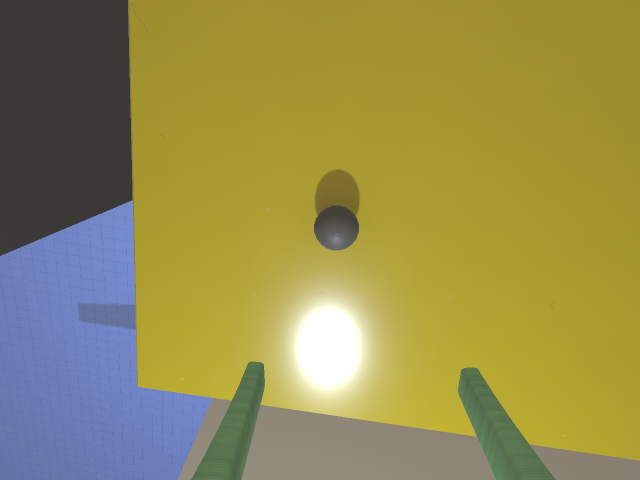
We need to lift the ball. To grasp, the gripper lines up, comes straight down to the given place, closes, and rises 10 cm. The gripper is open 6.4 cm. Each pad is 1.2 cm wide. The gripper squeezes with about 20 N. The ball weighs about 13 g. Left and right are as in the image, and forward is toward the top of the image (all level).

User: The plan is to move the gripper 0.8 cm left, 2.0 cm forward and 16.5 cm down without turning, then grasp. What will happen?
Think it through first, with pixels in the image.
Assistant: Open fingertips: [293, 202] and [379, 203]
Their height above the table: 1.8 cm
Way in: clear.
The fingers overlap it by 0.9 cm from their tips.
They only catch its edge, so the first finger pushes it aside.
Answer: A finger catches its edge, and pushes it aside.

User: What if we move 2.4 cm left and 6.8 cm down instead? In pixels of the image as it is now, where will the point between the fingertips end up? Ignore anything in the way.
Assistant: [305, 284]

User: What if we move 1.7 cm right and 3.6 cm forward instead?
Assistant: [423, 279]

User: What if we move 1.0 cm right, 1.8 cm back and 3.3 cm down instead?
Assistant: [377, 359]

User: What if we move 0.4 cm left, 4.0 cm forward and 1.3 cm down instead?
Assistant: [349, 250]
